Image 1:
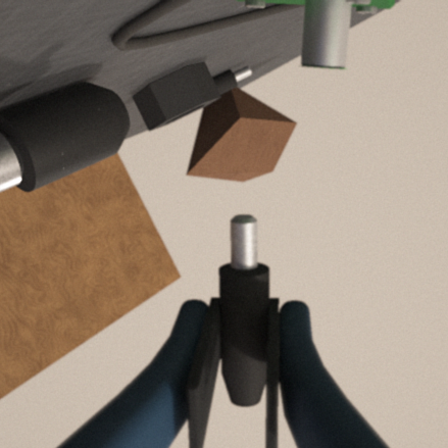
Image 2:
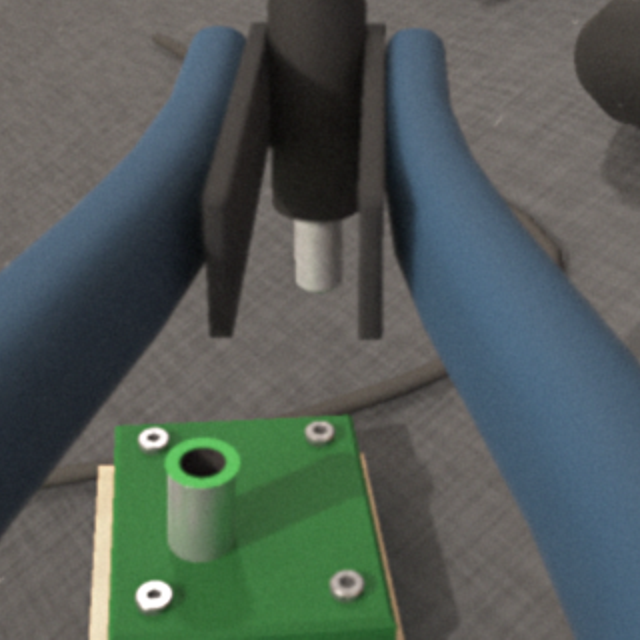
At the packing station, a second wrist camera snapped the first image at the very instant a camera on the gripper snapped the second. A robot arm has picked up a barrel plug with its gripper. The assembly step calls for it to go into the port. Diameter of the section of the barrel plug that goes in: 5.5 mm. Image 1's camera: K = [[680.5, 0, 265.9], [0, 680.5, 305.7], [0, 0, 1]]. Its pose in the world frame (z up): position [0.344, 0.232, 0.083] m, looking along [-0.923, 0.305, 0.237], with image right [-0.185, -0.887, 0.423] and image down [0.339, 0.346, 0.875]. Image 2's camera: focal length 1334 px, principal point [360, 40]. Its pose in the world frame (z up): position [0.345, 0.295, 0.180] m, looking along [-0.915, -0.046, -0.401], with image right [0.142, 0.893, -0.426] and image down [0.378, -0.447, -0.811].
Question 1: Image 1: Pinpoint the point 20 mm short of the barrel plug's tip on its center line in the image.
[244, 309]

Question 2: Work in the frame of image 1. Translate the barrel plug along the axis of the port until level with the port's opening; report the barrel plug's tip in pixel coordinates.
[250, 63]

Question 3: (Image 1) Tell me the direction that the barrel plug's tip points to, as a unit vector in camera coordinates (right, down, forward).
[0.00, -0.93, -0.36]

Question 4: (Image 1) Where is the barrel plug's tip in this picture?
[243, 216]

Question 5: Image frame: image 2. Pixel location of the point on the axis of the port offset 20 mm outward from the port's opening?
[204, 328]

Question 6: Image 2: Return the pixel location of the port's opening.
[202, 462]

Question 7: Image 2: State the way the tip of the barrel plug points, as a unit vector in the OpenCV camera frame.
[0.00, 0.93, 0.36]

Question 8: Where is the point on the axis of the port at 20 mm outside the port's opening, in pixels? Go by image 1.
[314, 173]

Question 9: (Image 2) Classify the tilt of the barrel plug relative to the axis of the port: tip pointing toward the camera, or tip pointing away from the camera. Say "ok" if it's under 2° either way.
ok

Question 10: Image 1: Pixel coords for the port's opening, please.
[323, 67]

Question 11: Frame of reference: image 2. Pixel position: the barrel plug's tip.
[319, 284]

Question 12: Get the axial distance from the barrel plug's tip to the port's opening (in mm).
28.9 mm

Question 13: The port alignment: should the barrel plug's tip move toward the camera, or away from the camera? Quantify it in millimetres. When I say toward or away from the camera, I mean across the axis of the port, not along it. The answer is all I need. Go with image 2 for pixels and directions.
away, 3.9 mm

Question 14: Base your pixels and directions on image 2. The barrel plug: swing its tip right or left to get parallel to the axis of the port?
left

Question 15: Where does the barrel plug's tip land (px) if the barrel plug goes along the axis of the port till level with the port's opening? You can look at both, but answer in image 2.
[309, 484]
